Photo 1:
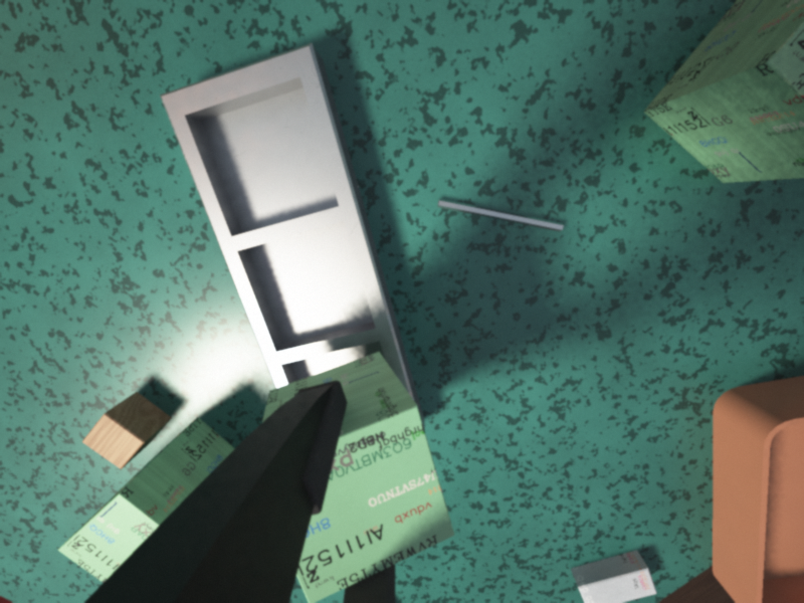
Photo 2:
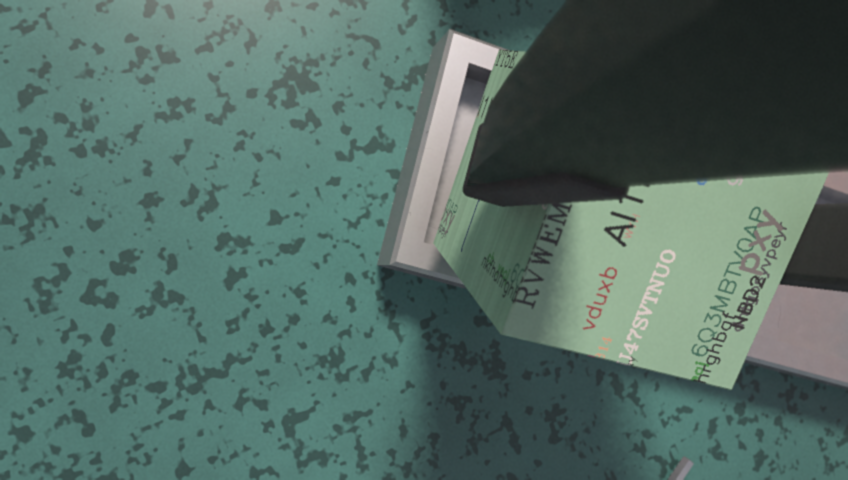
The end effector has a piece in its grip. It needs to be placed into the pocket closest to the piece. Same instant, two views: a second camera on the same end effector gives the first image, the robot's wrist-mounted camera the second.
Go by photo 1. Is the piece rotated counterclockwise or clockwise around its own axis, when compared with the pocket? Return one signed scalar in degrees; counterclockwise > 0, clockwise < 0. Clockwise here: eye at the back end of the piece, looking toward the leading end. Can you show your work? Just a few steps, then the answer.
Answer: Across its leading end, its midline runs from [289, 439] to [393, 399]
Matched to the pocket, that would run from [289, 439] to [393, 399]
So it's rolled about 0°
So: 0
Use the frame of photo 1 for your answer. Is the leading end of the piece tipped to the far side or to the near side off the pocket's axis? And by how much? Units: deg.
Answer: 12 deg to the far side
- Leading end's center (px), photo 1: [342, 418]
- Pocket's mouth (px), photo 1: [344, 398]
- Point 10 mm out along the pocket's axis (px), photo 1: [340, 410]
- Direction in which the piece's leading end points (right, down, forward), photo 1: [-0.25, -0.17, 0.95]
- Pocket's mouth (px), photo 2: [531, 177]
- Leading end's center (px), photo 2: [554, 176]
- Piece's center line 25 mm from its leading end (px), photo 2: [600, 201]
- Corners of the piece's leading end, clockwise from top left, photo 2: [498, 49], [673, 112], [603, 289], [432, 242]
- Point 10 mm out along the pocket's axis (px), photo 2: [548, 172]
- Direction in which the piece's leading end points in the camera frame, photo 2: [-0.20, -0.27, 0.94]
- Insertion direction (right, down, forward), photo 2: [-0.26, 0.04, 0.96]
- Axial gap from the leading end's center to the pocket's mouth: 15.9 mm
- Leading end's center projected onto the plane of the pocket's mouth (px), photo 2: [526, 184]
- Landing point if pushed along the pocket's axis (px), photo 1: [349, 398]
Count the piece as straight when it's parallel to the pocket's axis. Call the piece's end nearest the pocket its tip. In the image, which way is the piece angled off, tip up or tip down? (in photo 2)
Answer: Tip up
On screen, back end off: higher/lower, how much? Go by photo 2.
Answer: Lower, 16°
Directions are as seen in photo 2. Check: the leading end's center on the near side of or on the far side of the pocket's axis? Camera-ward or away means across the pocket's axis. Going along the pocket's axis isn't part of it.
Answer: Near side
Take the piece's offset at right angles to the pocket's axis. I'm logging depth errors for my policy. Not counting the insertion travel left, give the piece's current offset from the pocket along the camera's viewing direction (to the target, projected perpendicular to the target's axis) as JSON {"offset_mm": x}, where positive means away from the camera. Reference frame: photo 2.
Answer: {"offset_mm": -1.8}
